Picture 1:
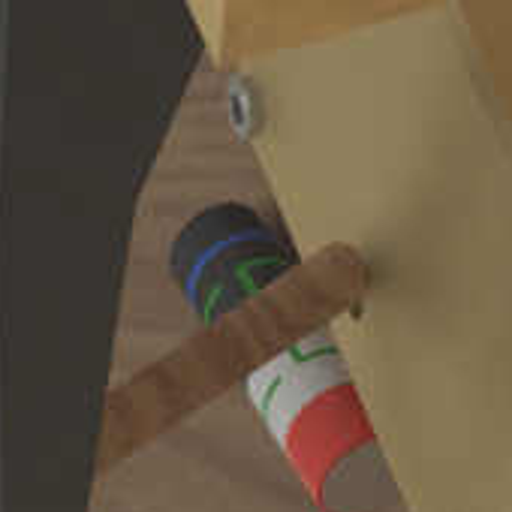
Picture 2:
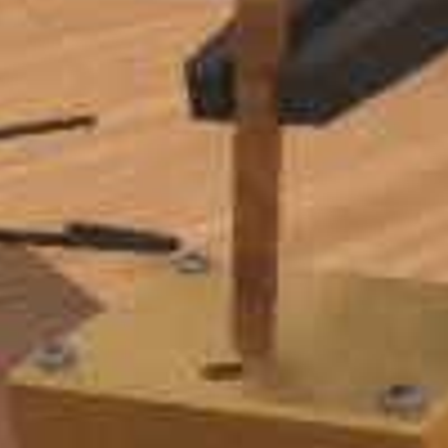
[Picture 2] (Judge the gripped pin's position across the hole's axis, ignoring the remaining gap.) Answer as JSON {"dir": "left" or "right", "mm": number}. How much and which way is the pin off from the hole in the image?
{"dir": "right", "mm": 4}
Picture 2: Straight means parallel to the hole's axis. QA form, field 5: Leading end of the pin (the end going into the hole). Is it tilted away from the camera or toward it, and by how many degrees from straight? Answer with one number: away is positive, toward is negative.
16°
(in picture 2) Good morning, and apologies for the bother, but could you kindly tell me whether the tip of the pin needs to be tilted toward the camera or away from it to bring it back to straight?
Toward
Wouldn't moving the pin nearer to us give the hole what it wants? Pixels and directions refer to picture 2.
Yes
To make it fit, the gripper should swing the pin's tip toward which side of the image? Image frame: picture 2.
Right
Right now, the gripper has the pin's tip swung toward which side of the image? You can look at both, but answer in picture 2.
Left
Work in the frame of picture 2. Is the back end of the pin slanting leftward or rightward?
It slants rightward.
